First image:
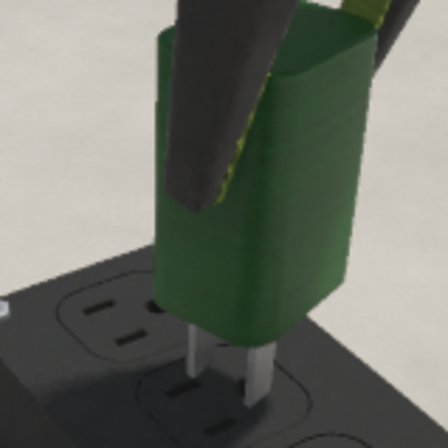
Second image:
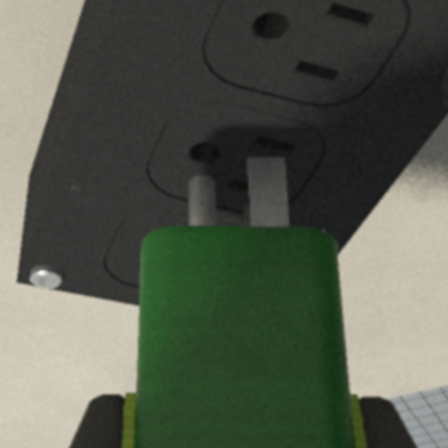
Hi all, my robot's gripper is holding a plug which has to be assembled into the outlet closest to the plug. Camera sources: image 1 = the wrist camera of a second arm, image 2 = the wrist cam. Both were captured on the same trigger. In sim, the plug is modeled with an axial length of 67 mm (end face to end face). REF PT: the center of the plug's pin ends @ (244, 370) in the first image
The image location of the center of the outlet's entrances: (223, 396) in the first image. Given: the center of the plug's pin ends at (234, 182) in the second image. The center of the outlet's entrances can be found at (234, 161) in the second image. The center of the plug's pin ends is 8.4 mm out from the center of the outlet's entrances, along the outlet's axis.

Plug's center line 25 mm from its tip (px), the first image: (254, 257)
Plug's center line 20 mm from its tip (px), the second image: (237, 274)
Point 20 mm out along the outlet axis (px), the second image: (236, 247)
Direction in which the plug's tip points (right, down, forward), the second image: [0.00, -0.85, 0.53]
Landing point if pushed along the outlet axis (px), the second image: (234, 146)
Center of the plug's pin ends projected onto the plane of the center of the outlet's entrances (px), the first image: (241, 404)

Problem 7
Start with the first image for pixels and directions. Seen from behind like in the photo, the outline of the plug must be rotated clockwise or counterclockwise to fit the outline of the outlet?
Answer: clockwise

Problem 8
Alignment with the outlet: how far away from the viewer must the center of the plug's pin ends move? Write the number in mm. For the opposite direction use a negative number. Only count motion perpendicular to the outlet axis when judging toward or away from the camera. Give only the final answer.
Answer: 1.8

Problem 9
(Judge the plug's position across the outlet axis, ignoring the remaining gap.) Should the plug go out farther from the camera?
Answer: Yes

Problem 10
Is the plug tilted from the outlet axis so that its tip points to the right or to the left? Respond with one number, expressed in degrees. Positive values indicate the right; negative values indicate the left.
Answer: 0.2

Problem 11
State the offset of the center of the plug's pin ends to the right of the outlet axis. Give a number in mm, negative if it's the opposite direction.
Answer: 3.5
